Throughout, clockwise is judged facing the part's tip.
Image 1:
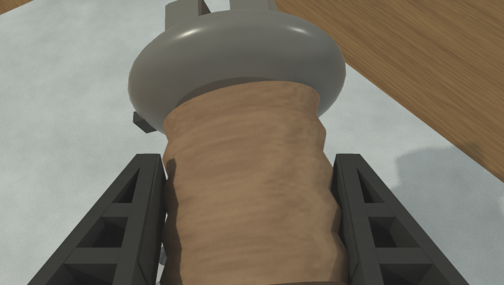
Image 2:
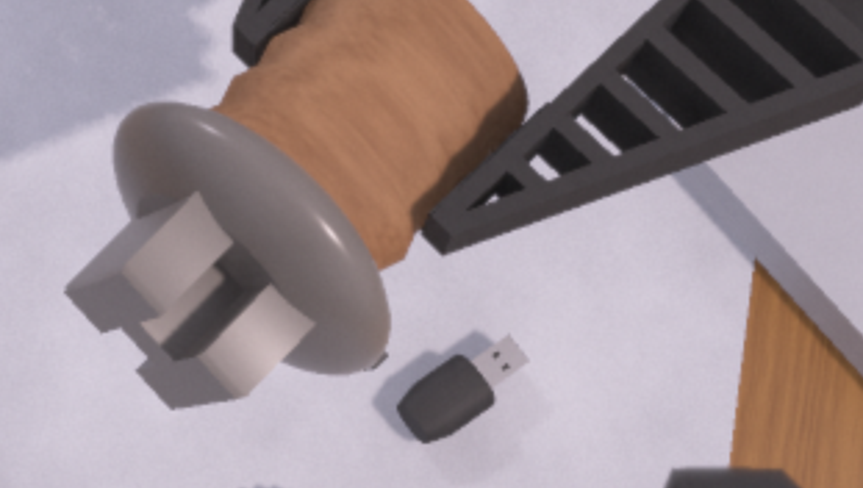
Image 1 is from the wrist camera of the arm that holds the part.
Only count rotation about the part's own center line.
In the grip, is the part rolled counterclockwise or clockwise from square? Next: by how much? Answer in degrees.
19° clockwise
